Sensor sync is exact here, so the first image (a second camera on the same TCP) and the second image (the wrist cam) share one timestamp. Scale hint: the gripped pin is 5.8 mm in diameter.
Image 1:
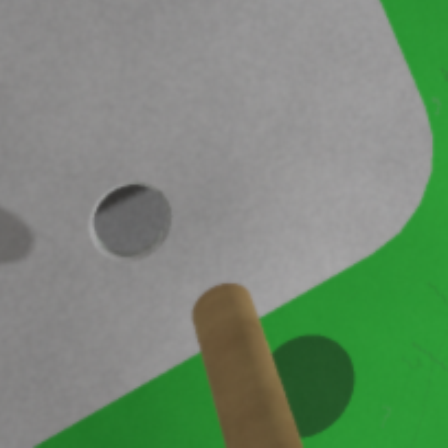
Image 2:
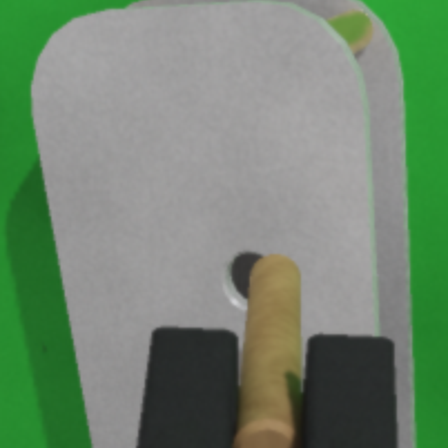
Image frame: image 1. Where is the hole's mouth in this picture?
[130, 221]

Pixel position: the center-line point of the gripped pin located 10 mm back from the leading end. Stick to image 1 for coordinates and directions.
[243, 378]

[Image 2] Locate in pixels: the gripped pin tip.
[275, 276]

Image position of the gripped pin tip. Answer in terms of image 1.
[221, 304]

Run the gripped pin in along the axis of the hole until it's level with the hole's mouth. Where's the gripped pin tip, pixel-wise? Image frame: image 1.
[208, 266]

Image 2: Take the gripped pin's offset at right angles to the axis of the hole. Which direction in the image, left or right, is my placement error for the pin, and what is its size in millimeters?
Right, 7.7 mm

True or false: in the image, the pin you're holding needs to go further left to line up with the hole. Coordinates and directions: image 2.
True

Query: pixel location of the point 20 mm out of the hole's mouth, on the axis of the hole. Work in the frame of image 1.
[139, 286]

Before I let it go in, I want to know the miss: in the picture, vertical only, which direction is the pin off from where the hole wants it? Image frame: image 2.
Up

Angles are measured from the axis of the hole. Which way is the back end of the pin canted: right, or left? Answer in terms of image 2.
It's canted right.

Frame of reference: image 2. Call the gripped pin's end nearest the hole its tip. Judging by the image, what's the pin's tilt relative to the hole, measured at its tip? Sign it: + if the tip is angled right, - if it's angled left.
-20°

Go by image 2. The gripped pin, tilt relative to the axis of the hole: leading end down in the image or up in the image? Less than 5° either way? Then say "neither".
neither

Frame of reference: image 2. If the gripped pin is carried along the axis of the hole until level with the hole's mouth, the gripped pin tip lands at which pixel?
[309, 245]

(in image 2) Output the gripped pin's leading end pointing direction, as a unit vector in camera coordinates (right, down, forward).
[0.03, -0.48, 0.87]

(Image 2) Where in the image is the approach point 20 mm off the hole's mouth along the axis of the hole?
[185, 341]

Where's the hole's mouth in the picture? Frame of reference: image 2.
[251, 282]

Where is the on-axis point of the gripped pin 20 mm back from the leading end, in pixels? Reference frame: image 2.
[272, 350]
